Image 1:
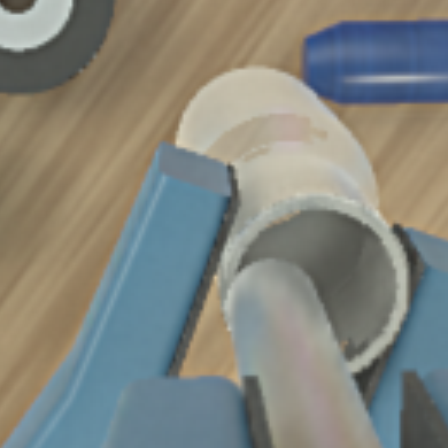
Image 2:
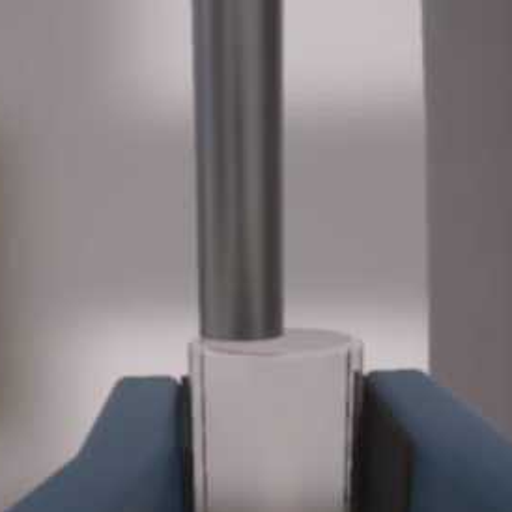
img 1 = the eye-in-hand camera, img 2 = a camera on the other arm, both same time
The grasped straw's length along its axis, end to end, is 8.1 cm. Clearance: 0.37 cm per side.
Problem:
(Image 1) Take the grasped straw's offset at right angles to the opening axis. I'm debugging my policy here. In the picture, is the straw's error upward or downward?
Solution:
Downward
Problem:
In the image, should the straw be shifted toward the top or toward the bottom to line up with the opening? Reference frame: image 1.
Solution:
Toward the top
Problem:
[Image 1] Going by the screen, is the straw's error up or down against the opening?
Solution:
The error is down on the screen.
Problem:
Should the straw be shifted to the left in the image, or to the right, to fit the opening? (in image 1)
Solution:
It should be shifted to the right.
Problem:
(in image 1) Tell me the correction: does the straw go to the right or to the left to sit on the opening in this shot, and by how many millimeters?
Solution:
To the right, 4 millimeters
